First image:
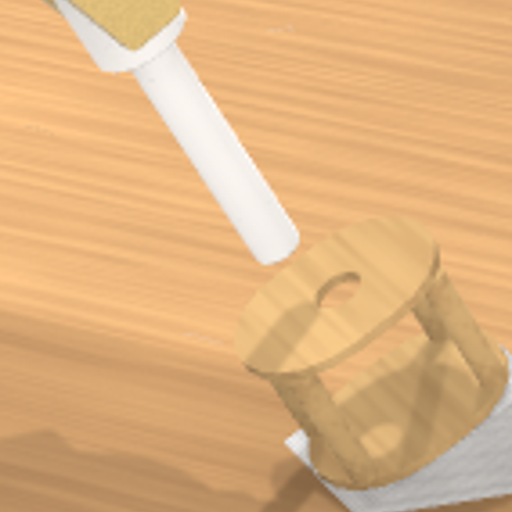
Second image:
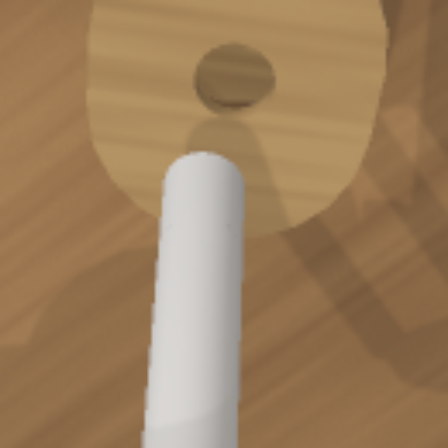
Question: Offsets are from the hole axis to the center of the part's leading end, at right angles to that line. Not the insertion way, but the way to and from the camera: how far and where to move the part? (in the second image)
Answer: 3.9 mm closer to the camera
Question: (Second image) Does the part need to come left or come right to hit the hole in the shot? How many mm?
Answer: Right, 2.7 mm
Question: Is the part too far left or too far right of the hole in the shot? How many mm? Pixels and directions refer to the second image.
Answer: Left, 2.7 mm
